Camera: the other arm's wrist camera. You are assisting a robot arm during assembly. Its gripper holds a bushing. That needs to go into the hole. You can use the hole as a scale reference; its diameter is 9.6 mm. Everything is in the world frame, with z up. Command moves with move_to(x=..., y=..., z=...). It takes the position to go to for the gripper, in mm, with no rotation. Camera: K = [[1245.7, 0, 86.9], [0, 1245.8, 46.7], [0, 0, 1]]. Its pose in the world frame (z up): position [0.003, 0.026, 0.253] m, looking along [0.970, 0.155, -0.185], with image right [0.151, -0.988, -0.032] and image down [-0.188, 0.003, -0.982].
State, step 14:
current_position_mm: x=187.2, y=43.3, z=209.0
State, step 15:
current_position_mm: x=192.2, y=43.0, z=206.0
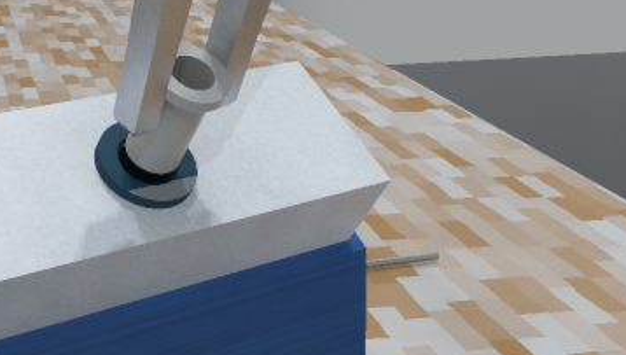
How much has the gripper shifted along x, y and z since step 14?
x=5.0, y=-0.3, z=-3.0
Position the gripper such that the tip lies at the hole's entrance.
move_to(x=193.2, y=43.9, z=204.4)
